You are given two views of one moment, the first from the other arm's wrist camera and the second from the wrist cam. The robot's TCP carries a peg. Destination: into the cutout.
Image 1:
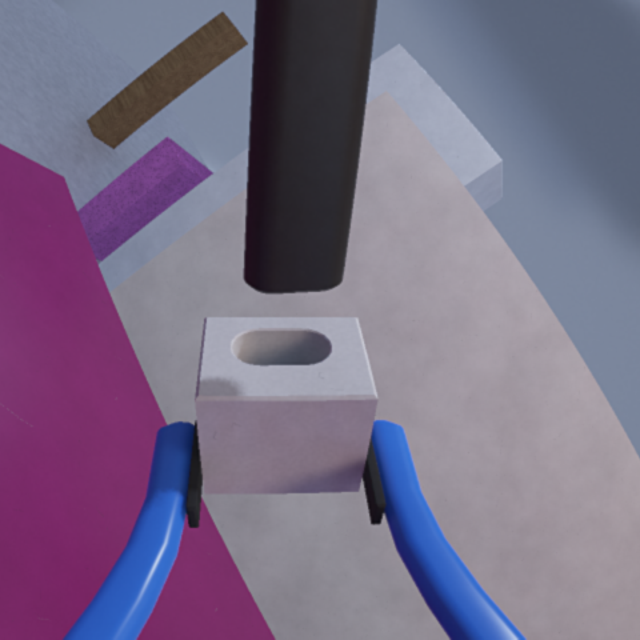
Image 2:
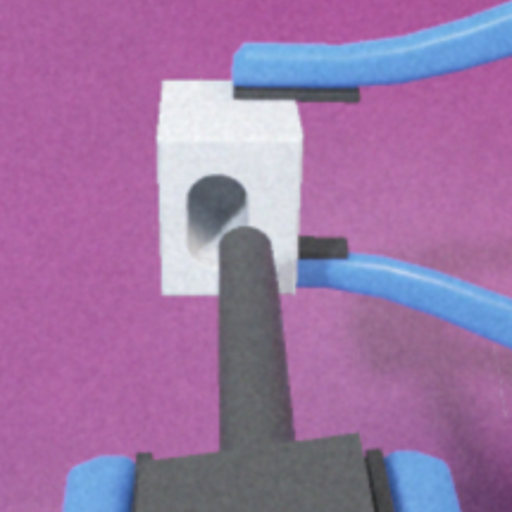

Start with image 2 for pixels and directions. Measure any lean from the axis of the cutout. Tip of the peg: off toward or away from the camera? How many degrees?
Away, 2°
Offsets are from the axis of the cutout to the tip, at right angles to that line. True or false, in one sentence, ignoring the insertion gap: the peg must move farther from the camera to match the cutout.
True, it must move farther from the camera.
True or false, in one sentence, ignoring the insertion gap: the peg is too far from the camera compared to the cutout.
False, it is not too far from the camera.
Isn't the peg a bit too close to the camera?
Yes
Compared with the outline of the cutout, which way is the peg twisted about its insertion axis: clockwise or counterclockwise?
It's twisted counterclockwise.
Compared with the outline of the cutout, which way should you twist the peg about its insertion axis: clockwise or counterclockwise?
Twist it clockwise.
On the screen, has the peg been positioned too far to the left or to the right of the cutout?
It has been positioned too far to the right.
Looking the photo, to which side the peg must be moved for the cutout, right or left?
Left
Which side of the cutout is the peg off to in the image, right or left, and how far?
Right, 4.5 mm
